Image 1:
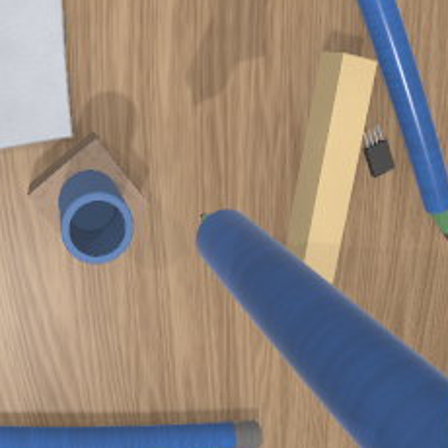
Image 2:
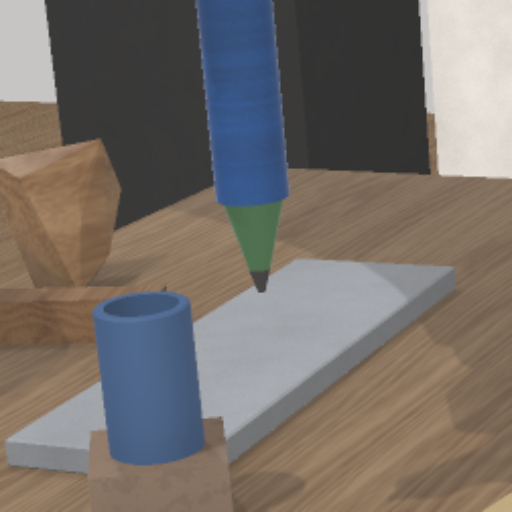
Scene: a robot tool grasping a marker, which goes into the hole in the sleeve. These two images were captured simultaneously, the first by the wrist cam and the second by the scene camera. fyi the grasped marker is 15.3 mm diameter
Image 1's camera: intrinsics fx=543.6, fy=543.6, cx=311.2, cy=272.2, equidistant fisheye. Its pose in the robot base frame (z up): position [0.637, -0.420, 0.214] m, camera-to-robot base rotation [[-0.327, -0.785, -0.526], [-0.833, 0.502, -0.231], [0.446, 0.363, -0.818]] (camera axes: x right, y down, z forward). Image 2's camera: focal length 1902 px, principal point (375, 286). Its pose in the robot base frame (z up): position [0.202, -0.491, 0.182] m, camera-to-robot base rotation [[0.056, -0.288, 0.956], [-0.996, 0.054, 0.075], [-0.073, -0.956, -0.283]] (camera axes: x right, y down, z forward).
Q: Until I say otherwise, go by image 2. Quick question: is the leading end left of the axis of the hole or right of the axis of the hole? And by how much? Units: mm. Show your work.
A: Leading end at (261, 291), hole at (141, 305)
Gap along the axis ≈ 4.7 mm
Pushed straight in, it lands at (263, 313)
Its miss has a component of 121.0 px right
Scale that way ≈ 4.71 px/mm
Offset = 121.0 / 4.71 = 25.7 mm
Final answer: right, 25.7 mm

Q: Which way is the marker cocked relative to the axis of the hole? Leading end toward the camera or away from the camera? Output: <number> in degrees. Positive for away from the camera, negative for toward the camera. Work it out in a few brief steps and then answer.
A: If it were straight, the marker would be seen about 74° from end-on
It's seen about 74° from end-on
Its back end leans 74 - 74 = 0°
Final answer: 0

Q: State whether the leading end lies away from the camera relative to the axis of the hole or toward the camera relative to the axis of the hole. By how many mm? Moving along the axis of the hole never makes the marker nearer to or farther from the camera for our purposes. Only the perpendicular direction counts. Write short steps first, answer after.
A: Image 2: leading end at (261, 291), hole at (141, 305)
Image 1: leading end at (203, 216), hole at (97, 229)
Let g be the gap along the axis, d the offset away from image 2's camera, and s the offset to the right in image 2
s ≈ 25.7 mm
In image 2 it looks -0.1 mm out along the axis: 0.96 g + 0.28 d - 0.01 s = -0.1
In image 1 it looks 5.5 mm out along the axis: 0.31 g - 0.88 d - 0.37 s = 5.5
Solving: g = 4.7 mm, d = -15.4 mm
Final answer: toward, 15.4 mm
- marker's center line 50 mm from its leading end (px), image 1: (269, 282)
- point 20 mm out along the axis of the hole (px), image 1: (104, 252)
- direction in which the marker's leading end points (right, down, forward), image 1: [-0.45, -0.36, 0.82]
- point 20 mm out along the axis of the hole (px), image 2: (131, 215)
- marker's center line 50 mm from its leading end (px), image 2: (239, 55)
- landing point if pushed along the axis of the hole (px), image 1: (198, 211)
